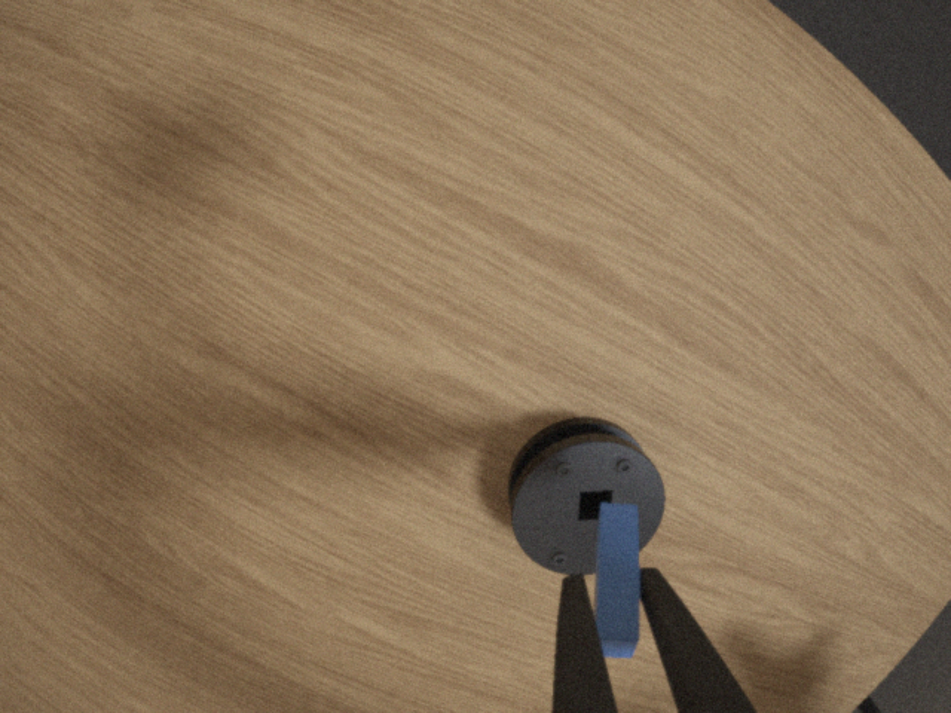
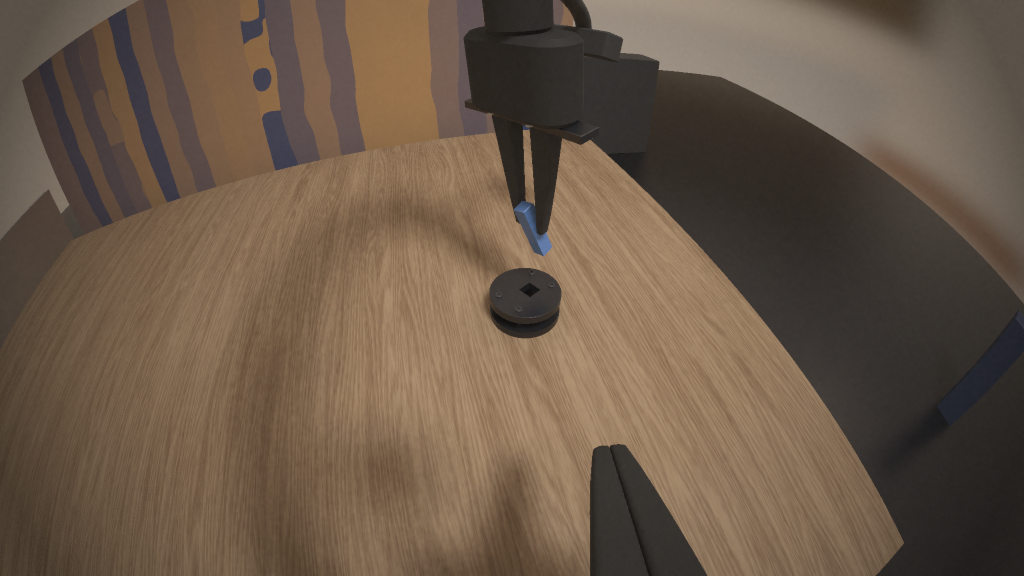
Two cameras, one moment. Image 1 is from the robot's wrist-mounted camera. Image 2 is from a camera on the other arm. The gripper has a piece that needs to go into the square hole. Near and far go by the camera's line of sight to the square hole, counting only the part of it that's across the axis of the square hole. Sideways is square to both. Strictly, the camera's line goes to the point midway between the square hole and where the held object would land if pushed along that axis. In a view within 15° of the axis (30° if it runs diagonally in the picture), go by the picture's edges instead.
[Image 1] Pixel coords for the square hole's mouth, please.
(595, 505)
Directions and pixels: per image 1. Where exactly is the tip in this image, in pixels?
(617, 514)
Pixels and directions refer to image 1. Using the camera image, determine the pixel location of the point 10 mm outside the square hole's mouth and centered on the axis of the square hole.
(600, 518)
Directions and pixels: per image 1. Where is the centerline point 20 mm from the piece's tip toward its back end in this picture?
(616, 564)
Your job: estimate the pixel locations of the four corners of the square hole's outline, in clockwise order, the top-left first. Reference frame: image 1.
(579, 492), (612, 489), (610, 518), (577, 520)
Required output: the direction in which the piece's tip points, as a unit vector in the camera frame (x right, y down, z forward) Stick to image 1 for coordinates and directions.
[0.19, -0.53, 0.83]
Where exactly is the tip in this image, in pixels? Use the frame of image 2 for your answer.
(543, 250)
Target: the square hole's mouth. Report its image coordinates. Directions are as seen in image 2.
(529, 289)
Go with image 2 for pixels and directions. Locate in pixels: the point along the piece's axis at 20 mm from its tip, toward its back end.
(535, 232)
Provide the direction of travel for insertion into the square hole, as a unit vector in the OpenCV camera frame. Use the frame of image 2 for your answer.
[0.00, 0.73, 0.68]
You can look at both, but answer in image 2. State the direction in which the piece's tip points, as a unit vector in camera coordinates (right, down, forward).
[0.37, 0.63, 0.68]
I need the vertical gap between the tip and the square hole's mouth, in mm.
33.8
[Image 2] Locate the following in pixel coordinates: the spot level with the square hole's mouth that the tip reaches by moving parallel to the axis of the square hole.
(541, 280)
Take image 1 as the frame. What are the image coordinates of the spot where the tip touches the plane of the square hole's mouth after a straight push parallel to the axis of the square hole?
(595, 469)
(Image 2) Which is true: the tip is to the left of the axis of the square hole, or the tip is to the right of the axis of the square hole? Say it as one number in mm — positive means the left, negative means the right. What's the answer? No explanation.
-9.6
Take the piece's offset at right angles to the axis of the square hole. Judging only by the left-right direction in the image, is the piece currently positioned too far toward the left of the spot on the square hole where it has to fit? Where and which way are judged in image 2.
No
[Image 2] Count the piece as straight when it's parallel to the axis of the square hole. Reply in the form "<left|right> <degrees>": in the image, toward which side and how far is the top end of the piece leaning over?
left 21
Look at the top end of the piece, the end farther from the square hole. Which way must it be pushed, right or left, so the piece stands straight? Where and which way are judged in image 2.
Right
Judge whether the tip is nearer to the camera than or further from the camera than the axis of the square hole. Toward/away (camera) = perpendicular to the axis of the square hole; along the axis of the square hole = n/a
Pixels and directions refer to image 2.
Further
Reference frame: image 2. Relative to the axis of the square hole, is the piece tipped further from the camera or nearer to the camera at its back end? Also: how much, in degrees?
7 degrees nearer
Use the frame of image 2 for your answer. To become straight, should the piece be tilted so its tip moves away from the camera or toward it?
It should be tilted so its tip moves toward the camera.
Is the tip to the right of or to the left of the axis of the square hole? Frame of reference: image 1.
Right
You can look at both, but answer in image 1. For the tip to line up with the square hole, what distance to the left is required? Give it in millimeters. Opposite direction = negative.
5.8
